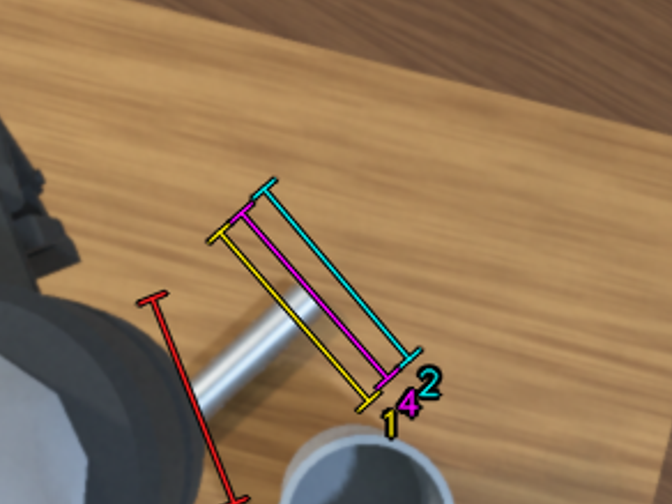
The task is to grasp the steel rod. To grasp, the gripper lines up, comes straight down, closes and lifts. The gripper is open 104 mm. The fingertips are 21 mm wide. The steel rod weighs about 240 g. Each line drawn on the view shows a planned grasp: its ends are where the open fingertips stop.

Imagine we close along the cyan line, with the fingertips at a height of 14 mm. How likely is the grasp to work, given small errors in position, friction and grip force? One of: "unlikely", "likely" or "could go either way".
unlikely
